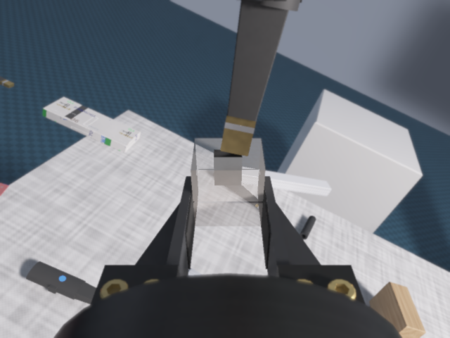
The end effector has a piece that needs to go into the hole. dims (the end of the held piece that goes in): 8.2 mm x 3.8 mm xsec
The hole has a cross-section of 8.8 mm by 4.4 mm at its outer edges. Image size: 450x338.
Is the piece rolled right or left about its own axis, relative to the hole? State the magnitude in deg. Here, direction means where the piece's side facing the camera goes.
7° left
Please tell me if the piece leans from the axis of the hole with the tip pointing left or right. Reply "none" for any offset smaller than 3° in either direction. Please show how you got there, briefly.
Tip at (234, 151)
30 mm back along its center line: (256, 45)
If it were straight, that would be at (236, 47)
The difference has a component of 21.2 px right
At about 4.05 px/mm, that's 21.2 / 4.05 = 5.2 mm
Its rear end leans asin(5.2 / 30) = 10° that way, so its tip points left
Answer: Left
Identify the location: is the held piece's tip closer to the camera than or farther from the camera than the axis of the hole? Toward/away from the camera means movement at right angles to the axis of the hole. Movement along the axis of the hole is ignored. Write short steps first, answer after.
Tip at (234, 151), hole at (227, 153)
Gap along the axis ≈ 4.1 mm
Pushed straight in, it lands at (234, 162)
Its miss has a component of 9.0 px closer to the camera
Scale that way ≈ 1.9 px/mm
Offset = 9.0 / 1.9 = 4.7 mm
Answer: Closer
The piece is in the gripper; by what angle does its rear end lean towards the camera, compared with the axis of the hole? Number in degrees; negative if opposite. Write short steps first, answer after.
If it were straight, the piece would be seen about 56° from end-on
It's seen about 65° from end-on
Its rear end leans 65 - 56 = 9° farther from the camera, so its tip points closer to the camera
Answer: -9
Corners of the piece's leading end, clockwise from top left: (222, 145), (248, 151), (247, 156), (220, 150)
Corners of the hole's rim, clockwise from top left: (214, 149), (241, 149), (242, 157), (213, 157)
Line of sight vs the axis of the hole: 55°
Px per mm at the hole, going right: 3.2
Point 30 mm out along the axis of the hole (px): (227, 57)
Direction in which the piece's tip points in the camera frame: [-0.18, 0.86, 0.48]
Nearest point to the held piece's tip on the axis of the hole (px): (227, 142)
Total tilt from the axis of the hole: 13°
